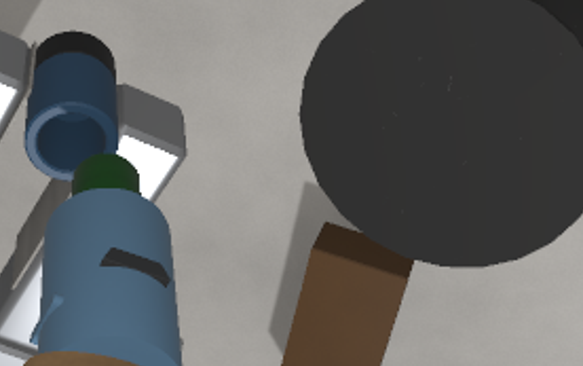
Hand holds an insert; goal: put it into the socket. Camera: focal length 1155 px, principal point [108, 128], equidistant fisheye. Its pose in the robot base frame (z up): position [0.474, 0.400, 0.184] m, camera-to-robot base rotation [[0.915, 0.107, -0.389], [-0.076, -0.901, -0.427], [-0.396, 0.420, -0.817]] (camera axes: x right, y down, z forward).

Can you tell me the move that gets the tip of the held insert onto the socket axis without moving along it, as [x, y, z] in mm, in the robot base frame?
[-4.5, 2.3, 2.3]
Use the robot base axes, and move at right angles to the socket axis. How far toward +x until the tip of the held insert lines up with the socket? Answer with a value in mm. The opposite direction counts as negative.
-5
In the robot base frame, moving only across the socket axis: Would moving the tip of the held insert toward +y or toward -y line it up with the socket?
+y
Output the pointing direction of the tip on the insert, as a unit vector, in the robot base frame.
[-0.40, 0.12, -0.91]
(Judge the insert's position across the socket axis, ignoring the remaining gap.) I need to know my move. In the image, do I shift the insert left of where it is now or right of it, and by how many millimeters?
Left of it, 5 mm
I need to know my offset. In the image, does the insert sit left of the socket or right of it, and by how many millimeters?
Right of it, 5 mm
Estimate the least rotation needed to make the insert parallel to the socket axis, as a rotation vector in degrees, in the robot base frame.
[1, 0, 0]
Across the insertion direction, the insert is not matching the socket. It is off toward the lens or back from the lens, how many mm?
Back from the lens, 2 mm.
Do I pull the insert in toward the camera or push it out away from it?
Pull it in toward the camera, 2 mm.
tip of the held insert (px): [106, 179]
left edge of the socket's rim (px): [37, 143]
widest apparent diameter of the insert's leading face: 64 px
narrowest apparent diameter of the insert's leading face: 53 px
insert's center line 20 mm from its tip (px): [107, 262]
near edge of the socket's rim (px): [71, 114]
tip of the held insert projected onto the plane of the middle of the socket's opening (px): [105, 154]
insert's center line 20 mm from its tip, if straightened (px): [108, 264]
